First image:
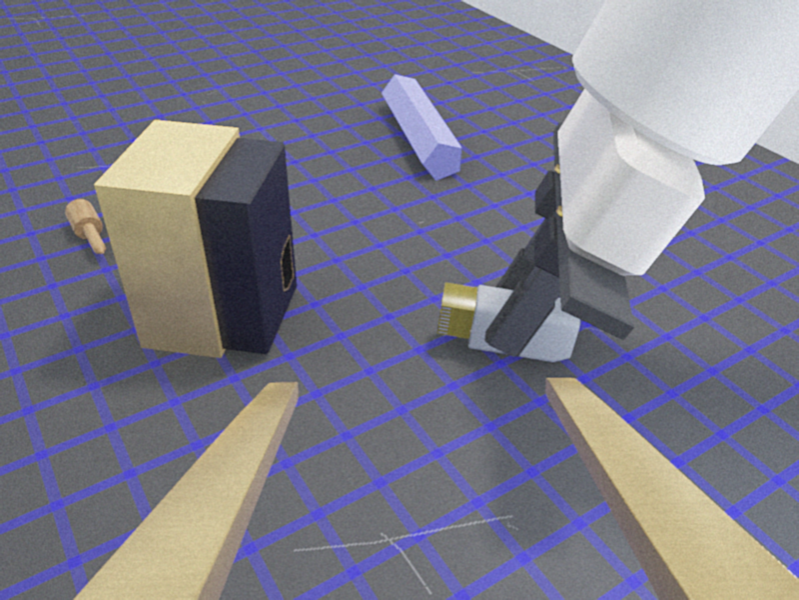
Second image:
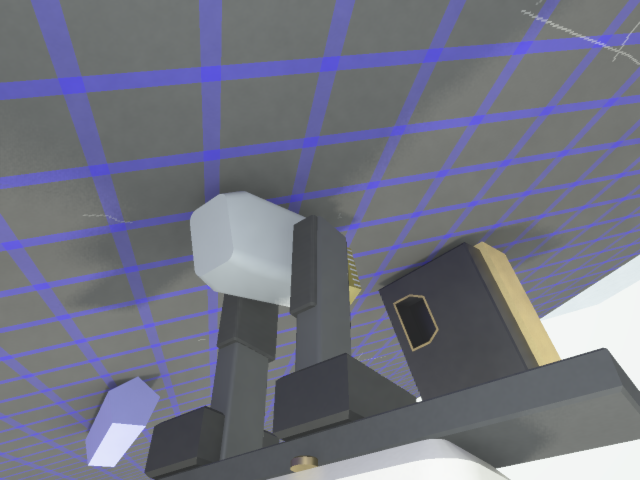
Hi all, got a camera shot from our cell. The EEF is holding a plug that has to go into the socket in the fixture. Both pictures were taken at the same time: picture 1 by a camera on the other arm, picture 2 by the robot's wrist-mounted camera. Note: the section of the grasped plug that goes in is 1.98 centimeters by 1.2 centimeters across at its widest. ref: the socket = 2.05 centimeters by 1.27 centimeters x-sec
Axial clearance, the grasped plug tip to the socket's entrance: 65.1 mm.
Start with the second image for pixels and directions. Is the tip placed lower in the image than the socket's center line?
No
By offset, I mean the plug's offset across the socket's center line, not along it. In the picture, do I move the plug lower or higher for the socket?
Move it lower in the picture.
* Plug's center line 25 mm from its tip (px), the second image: x=289, y=259
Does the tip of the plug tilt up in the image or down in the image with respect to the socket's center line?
Down
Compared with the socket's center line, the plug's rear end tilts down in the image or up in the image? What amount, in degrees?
3 degrees up
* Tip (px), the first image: x=440, y=310
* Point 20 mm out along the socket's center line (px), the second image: x=394, y=316
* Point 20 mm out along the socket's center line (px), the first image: x=334, y=271
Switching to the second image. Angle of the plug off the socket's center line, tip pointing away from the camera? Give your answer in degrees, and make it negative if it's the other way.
-2
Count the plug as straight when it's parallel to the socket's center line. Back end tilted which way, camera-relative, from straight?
Away from the camera.
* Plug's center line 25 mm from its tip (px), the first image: x=502, y=321
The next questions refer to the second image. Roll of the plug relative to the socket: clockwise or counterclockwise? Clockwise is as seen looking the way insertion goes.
Clockwise
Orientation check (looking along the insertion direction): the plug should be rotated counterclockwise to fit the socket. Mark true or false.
True
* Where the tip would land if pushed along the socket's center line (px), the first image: x=282, y=291
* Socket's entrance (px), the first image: x=286, y=266
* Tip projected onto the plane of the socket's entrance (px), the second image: x=427, y=296
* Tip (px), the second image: x=341, y=276
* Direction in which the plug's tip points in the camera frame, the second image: [0.60, 0.24, 0.76]
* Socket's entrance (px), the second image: x=416, y=319
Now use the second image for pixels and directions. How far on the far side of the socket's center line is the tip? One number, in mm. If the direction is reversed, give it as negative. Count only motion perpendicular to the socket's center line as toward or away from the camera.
-3
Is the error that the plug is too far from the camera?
No
